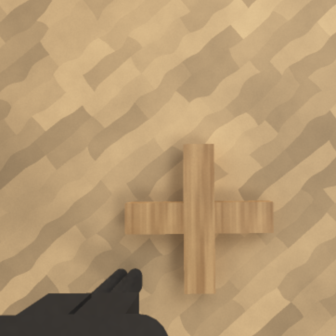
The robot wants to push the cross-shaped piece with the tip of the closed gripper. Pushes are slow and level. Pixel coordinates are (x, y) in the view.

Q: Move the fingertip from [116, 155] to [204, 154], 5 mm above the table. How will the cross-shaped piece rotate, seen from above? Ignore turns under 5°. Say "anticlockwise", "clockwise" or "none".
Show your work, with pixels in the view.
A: In the view, it goes mostly right.
The center of mass is at [199, 216].
The push's line passes above the center of mass.
Pushing right, above the center of mass, turns it clockwise.
Answer: clockwise
